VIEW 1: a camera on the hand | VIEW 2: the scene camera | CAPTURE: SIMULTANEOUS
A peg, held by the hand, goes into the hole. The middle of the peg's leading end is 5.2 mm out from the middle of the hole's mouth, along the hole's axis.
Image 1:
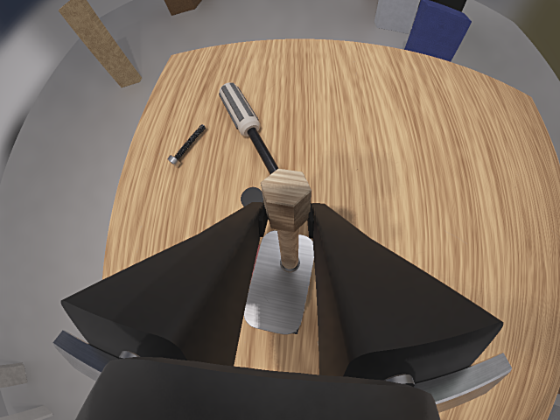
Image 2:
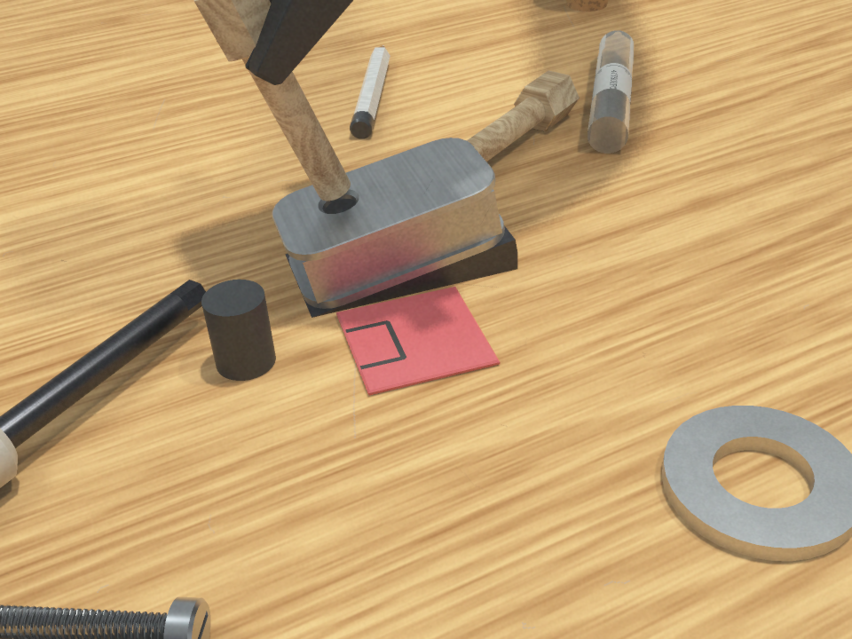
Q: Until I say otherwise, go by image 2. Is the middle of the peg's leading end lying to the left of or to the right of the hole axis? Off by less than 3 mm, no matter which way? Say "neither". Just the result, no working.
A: neither
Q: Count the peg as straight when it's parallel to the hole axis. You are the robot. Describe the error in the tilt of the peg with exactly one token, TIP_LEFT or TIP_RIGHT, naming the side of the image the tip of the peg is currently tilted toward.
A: TIP_RIGHT
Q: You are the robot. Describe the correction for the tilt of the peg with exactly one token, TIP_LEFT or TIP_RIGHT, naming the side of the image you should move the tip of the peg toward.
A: TIP_LEFT
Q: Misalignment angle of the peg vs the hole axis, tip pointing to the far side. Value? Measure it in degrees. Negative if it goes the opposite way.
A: 3
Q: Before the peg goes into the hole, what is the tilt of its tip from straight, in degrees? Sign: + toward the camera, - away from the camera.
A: -3°
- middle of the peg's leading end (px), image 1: (289, 261)
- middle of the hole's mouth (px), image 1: (289, 262)
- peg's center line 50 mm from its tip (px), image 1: (287, 225)
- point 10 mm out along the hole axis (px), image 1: (289, 259)
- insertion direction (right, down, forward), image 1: [0.05, 0.42, 0.90]
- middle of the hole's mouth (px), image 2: (338, 201)
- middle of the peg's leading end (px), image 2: (334, 189)
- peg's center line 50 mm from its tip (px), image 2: (269, 69)
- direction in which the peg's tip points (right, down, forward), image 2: [0.34, 0.65, 0.68]
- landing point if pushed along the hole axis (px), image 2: (338, 201)
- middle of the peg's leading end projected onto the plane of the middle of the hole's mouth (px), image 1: (289, 262)
